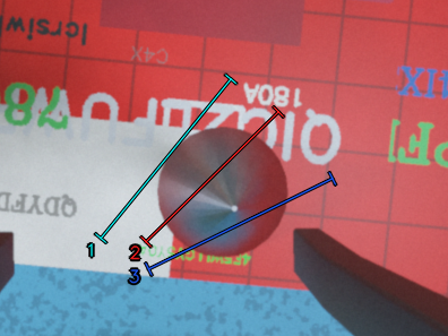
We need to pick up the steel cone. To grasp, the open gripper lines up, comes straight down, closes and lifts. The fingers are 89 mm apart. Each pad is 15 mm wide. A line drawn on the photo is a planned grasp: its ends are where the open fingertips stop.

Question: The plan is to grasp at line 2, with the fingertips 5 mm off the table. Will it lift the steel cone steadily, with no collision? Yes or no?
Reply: No
